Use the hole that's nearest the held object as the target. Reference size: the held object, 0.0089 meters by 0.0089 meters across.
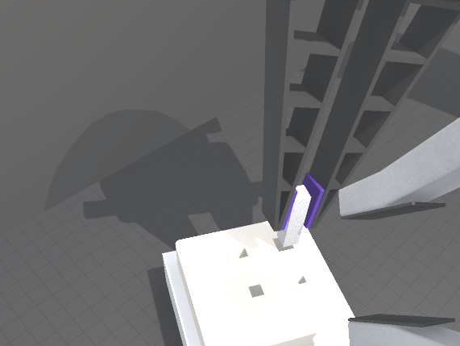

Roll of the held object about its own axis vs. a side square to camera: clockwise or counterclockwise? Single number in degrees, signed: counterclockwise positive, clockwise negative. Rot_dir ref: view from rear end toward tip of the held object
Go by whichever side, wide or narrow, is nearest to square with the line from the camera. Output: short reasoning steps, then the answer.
Across its tip, its midline runs from [280, 241] to [293, 238]
Square to the camera, that would run from [280, 238] to [294, 241]
So it's rolled about 33° counterclockwise
Answer: 33
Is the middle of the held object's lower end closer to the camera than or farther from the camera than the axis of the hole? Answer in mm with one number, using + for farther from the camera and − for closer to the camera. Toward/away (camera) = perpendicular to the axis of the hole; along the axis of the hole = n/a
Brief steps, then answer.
Tip at [287, 240], hole at [283, 243]
Gap along the axis ≈ 3.8 mm
Pushed straight in, it lands at [286, 244]
Its miss has a component of 0.3 px closer to the camera
Scale that way ≈ 1.39 px/mm
Offset = 0.3 / 1.39 = 0.2 mm
Answer: -0.2
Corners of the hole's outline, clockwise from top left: [272, 238], [288, 235], [294, 247], [278, 251]
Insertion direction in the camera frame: [-0.04, 0.58, 0.81]
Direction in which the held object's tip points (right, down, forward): [-0.04, 0.58, 0.81]
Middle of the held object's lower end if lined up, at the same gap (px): [284, 239]
